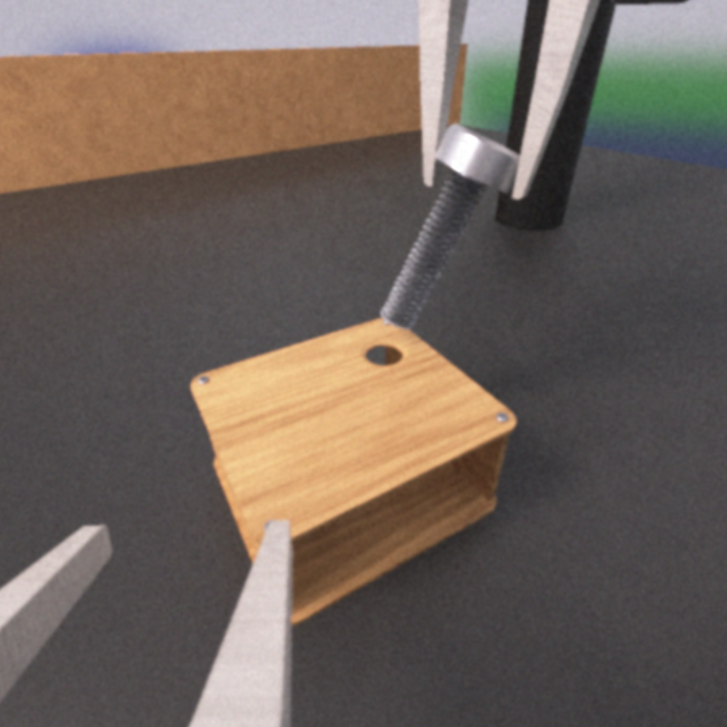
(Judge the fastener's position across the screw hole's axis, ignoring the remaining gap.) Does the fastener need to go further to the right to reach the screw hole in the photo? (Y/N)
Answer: N

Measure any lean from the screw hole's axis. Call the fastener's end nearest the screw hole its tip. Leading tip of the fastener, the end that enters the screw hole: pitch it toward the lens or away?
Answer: Away

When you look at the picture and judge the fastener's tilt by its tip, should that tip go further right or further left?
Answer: The tip should go further right.

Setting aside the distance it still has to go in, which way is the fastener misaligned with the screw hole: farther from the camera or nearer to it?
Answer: Farther

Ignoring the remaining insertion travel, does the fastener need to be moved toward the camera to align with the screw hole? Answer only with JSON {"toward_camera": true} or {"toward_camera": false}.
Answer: {"toward_camera": true}
